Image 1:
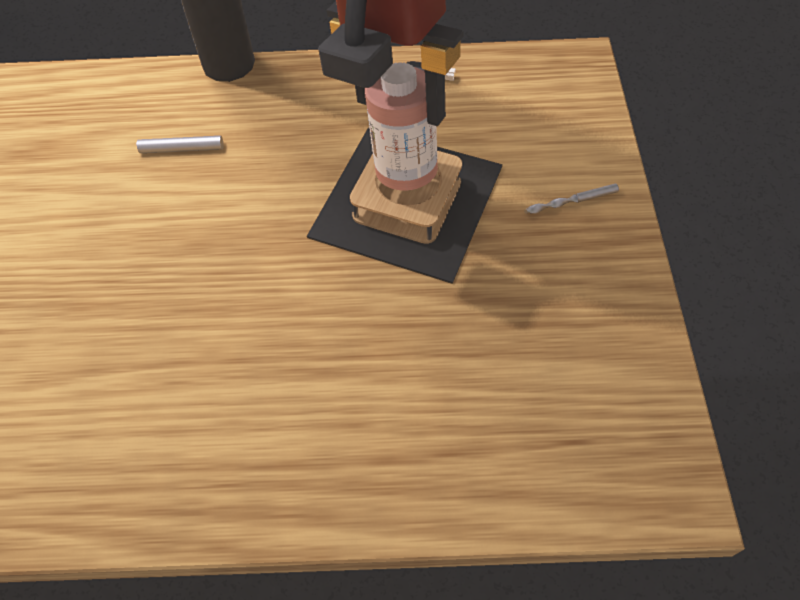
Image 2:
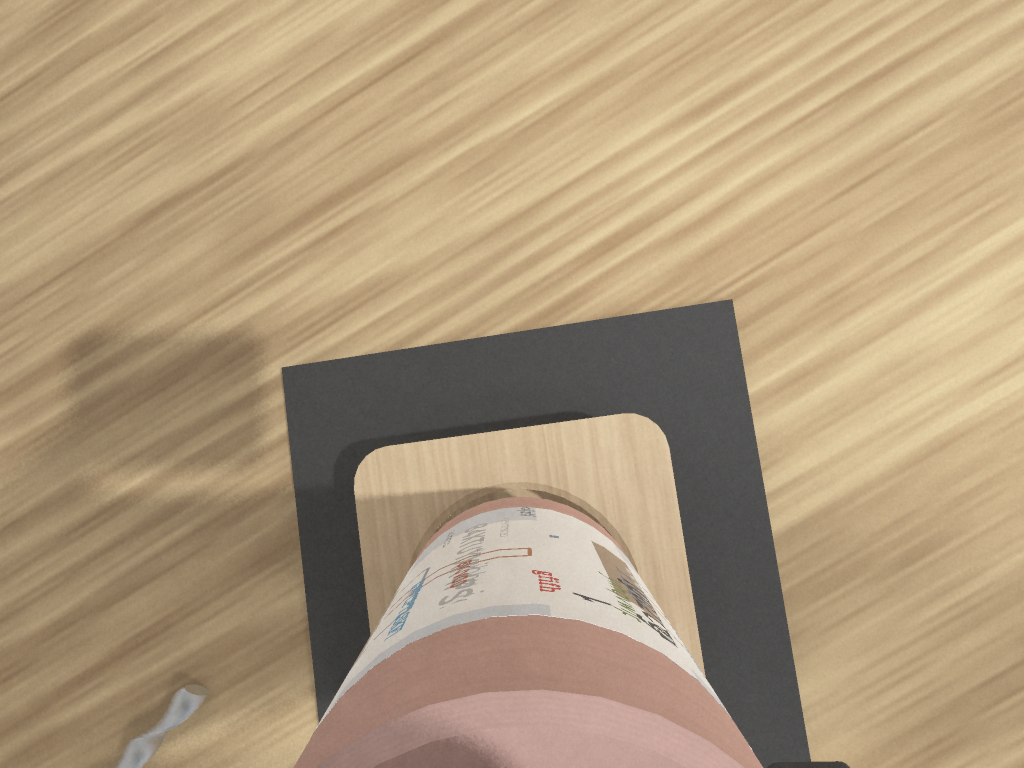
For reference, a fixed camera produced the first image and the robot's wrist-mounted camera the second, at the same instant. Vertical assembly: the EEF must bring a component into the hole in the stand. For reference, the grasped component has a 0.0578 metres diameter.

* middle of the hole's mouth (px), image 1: (408, 178)
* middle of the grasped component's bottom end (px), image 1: (406, 169)
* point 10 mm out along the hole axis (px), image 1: (408, 171)
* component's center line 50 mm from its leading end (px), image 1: (403, 127)
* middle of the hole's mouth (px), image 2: (521, 603)
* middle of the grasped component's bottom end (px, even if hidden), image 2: (522, 615)
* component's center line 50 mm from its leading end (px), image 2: (524, 738)
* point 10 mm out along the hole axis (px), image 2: (518, 615)
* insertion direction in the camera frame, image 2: [0.09, 0.07, 0.99]
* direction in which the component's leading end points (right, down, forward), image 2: [0.01, 0.01, 1.00]
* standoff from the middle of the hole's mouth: 13.1 mm
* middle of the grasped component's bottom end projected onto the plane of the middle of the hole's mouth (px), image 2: (525, 599)
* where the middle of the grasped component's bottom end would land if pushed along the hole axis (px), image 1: (406, 179)

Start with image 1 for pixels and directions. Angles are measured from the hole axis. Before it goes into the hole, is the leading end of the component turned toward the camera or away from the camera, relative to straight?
toward

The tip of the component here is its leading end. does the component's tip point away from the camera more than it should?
no

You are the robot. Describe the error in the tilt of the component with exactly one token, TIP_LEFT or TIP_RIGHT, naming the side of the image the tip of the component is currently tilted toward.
TIP_RIGHT

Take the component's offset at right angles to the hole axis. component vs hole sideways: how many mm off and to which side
1.5 mm, left

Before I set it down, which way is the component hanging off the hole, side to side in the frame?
Left
